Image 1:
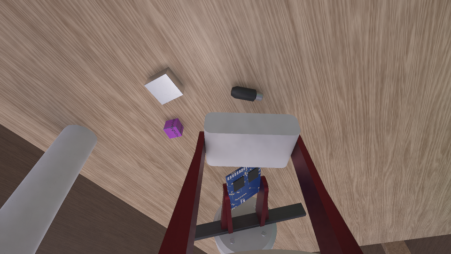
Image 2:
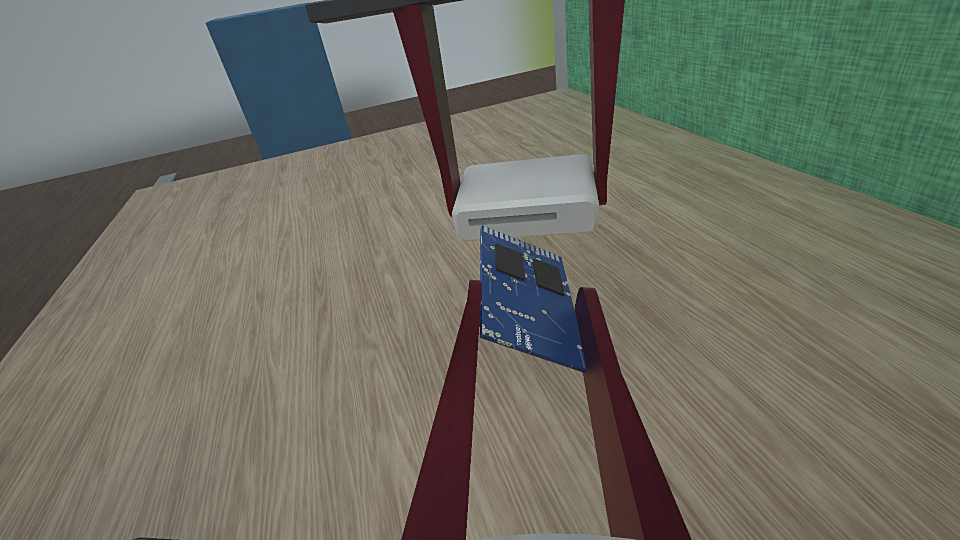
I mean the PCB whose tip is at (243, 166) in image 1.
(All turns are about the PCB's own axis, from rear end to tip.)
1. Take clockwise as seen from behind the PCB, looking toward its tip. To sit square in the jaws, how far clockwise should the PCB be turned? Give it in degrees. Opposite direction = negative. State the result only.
-22
